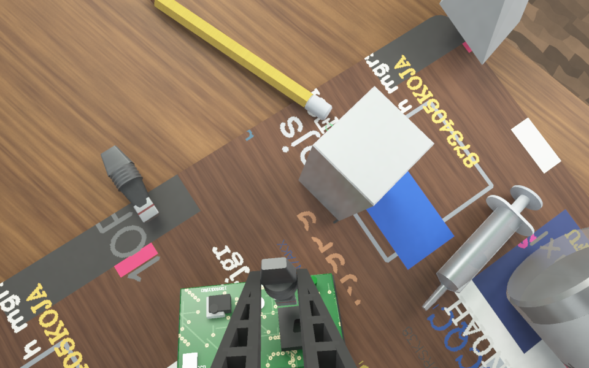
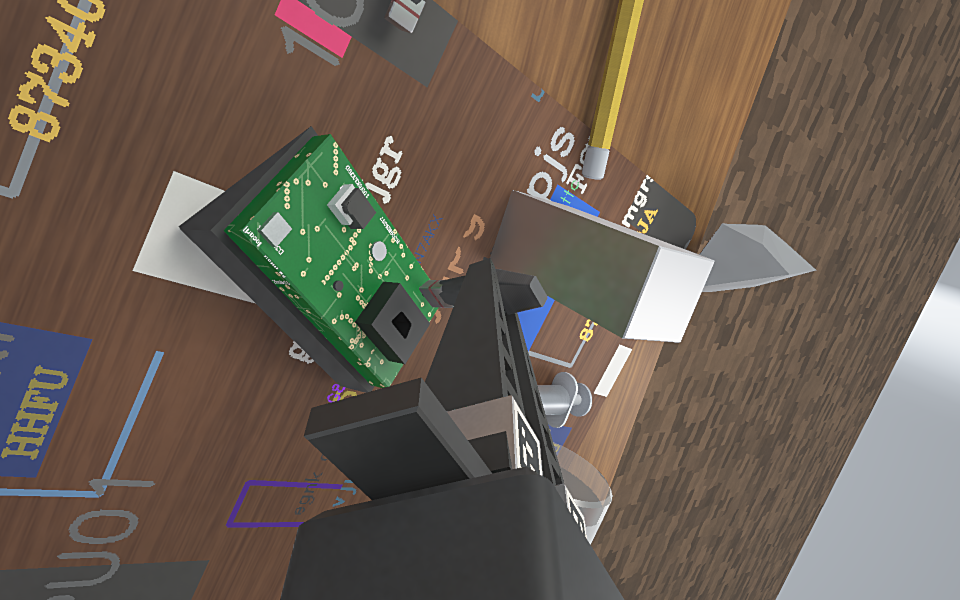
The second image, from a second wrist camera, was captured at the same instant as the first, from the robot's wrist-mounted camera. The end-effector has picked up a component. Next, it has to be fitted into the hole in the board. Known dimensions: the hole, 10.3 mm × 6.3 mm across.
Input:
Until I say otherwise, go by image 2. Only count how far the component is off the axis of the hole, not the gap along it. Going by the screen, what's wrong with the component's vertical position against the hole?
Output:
It's high
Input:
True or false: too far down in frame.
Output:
False
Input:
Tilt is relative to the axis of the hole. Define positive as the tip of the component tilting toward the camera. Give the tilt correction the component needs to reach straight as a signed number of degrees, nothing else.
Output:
5
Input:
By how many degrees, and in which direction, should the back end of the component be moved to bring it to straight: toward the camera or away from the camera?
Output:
5°, away from the camera
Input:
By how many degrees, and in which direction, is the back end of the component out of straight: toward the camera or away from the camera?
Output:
5°, toward the camera
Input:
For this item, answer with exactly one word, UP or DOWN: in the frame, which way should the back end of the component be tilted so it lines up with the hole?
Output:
DOWN
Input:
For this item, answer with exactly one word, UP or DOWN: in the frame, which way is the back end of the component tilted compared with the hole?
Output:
UP
